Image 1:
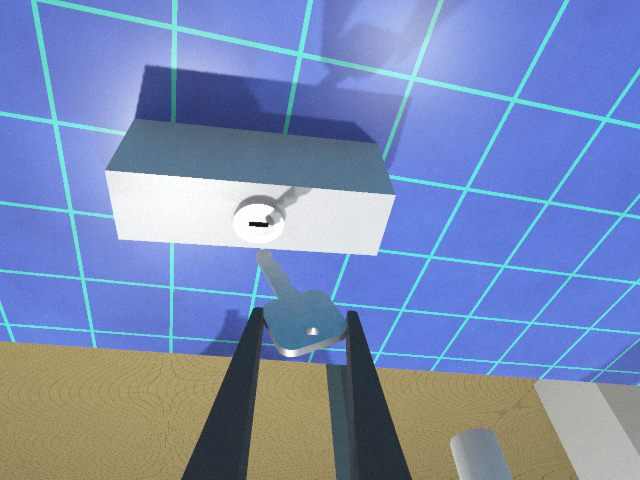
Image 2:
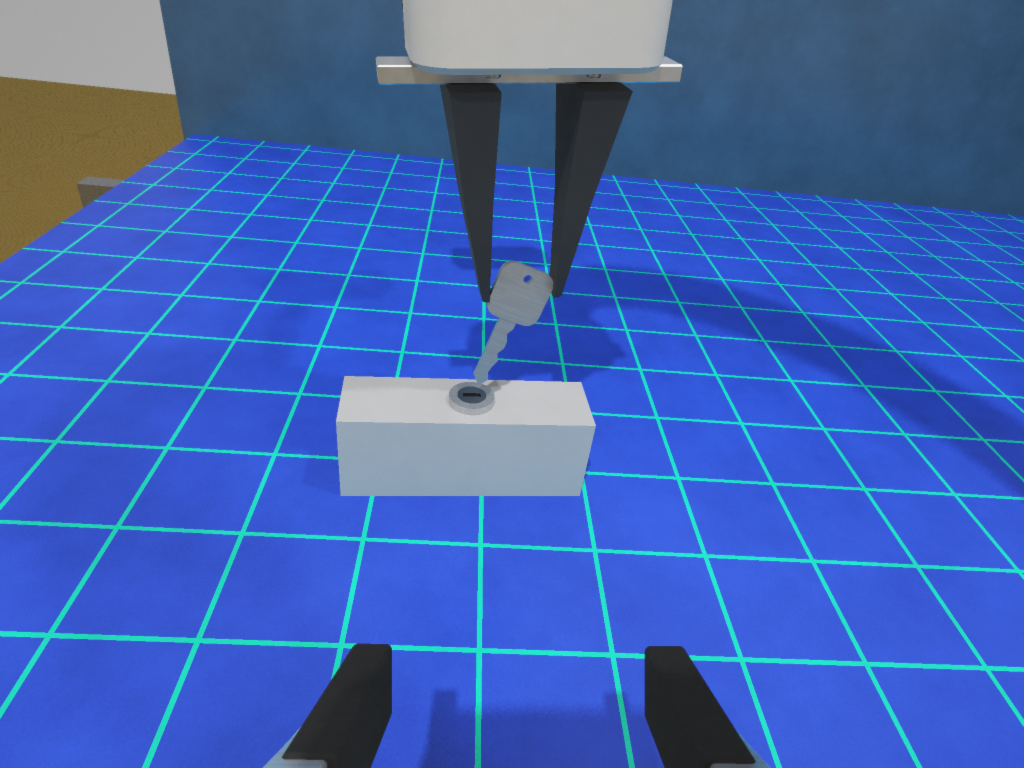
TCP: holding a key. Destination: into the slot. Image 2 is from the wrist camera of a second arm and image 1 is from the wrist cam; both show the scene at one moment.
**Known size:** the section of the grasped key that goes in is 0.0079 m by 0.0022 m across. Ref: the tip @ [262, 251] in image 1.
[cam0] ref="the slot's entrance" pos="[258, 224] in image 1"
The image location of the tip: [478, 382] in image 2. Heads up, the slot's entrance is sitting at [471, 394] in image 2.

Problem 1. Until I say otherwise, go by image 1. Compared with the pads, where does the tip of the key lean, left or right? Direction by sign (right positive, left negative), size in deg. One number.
-25
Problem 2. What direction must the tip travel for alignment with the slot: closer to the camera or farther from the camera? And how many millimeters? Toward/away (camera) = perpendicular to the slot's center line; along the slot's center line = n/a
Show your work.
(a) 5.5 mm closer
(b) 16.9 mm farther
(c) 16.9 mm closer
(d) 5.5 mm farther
Image 1: tip at [262, 251], slot at [258, 224]
Image 2: tip at [478, 382], slot at [471, 394]
Let g be the gap along the axis, d the offset away from image 1's camera, and s the offset to the right in image 1
s ≈ 2.1 mm
In image 1 it looks 11.4 mm out along the axis: 0.63 g + 0.78 d - 0.01 s = 11.4
In image 2 it looks 6.2 mm out along the axis: 0.81 g - 0.58 d + 0.07 s = 6.2
Solving: g = 11.4 mm, d = 5.5 mm
Answer: a
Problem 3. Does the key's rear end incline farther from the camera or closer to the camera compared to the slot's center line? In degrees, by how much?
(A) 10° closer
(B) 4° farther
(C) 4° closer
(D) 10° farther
A
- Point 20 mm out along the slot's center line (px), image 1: [256, 255]
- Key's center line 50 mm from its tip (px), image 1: [309, 329]
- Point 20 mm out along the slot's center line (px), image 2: [474, 359]
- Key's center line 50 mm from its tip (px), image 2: [524, 284]
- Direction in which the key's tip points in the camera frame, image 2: [-0.41, 0.85, 0.34]
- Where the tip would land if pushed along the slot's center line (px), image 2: [477, 401]
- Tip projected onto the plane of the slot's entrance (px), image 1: [262, 234]
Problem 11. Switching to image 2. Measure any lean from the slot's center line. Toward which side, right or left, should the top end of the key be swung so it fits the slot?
left
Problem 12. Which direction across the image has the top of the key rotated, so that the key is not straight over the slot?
Right
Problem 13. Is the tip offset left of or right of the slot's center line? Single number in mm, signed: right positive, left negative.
2.8
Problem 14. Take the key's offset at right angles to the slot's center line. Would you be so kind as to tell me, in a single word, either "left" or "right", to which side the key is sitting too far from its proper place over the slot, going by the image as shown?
right
